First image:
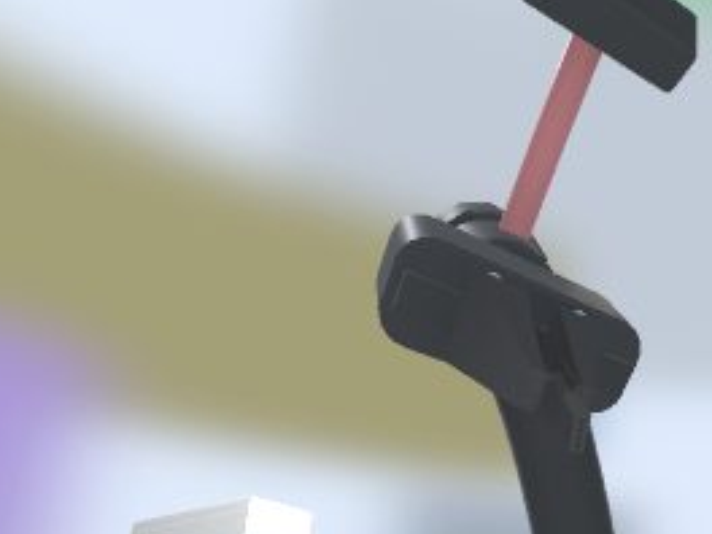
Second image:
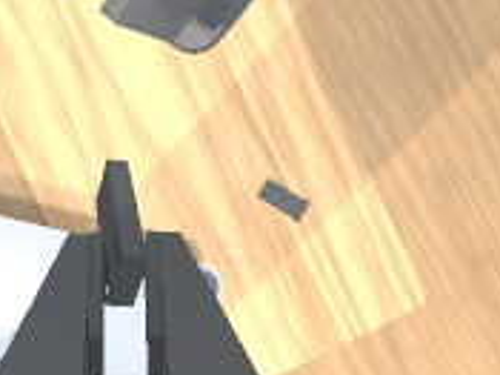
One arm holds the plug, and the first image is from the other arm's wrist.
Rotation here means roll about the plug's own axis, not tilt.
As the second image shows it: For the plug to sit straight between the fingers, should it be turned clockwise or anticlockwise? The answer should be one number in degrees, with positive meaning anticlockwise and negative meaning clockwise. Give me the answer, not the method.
13
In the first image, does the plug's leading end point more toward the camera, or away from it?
Toward
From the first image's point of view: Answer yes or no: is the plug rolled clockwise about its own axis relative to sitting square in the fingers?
No
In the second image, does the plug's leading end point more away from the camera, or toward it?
Away
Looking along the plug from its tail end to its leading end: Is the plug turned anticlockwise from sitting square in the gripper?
No
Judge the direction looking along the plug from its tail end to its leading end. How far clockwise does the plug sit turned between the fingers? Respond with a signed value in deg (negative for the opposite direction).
13
